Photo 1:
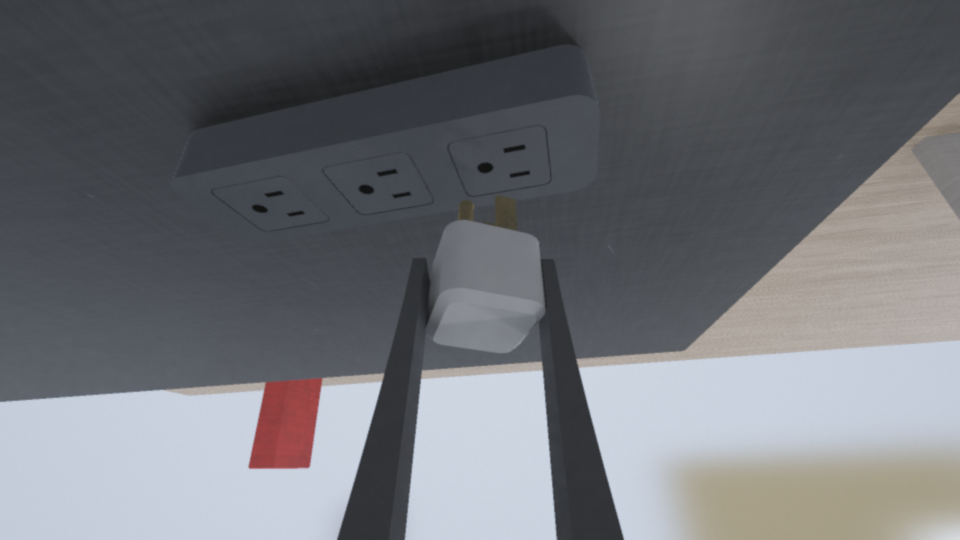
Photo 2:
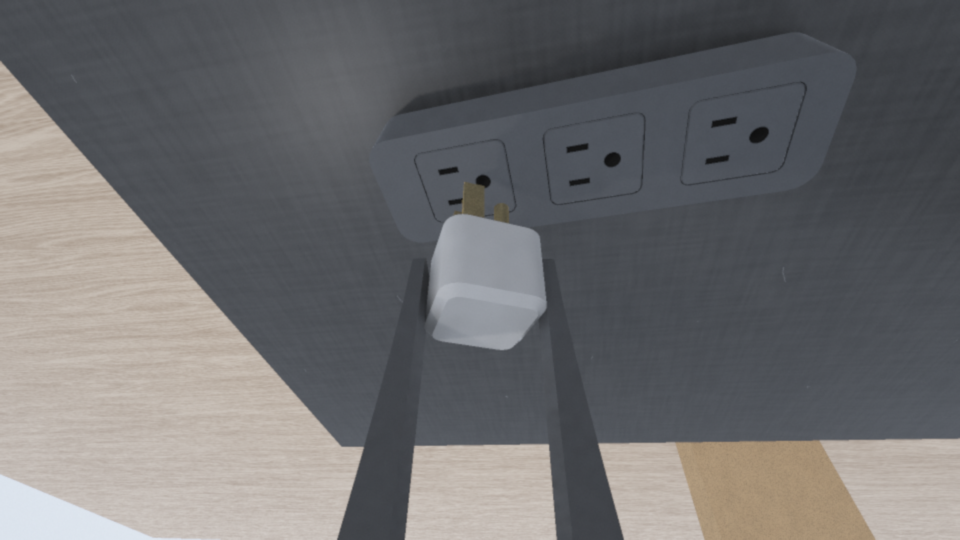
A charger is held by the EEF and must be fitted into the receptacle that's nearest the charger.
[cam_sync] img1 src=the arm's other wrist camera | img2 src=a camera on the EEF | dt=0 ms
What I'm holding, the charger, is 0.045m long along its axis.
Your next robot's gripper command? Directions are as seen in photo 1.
Swing the charger's back end 10° away from the camera, pivoting on its leading end. Roll it 30° counterclockwise, as seen from its back end. Move the charger 7.0 mm right and 2.2 mm toward the camera. Then push it straight in.
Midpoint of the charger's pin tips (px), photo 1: x=483, y=208
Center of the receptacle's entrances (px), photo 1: x=502, y=164
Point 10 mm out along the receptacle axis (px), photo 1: x=504, y=188
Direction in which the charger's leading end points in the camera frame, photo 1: [0.01, -0.80, 0.60]
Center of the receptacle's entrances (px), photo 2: x=467, y=184
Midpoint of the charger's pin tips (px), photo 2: x=483, y=203
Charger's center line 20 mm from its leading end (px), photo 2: x=483, y=250
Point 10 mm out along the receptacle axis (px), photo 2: x=464, y=199
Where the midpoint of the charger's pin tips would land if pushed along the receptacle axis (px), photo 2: x=486, y=178
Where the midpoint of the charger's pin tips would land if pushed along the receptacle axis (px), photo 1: x=482, y=170
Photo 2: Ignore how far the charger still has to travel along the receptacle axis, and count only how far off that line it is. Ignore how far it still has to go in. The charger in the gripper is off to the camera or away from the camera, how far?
To the camera, 3.4 mm.
